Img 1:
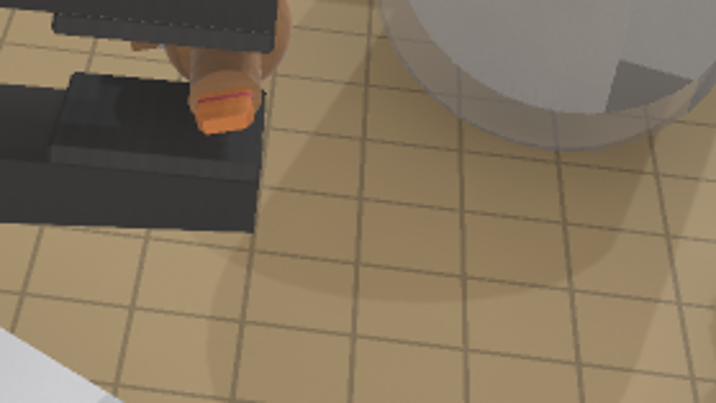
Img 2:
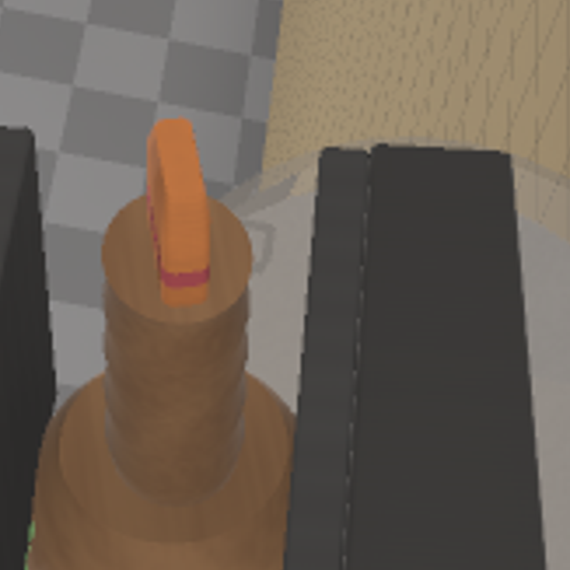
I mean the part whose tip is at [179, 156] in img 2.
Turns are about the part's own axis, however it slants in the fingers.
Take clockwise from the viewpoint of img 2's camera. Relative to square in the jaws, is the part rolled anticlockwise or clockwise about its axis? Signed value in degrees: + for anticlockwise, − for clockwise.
14
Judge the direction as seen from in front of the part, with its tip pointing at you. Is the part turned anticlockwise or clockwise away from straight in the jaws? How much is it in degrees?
Anticlockwise, 14°
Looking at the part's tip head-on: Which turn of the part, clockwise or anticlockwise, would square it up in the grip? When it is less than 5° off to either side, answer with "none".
Clockwise
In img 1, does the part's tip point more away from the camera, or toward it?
Toward
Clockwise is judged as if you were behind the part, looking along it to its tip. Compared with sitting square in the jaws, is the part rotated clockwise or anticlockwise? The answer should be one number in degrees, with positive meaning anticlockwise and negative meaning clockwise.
-14
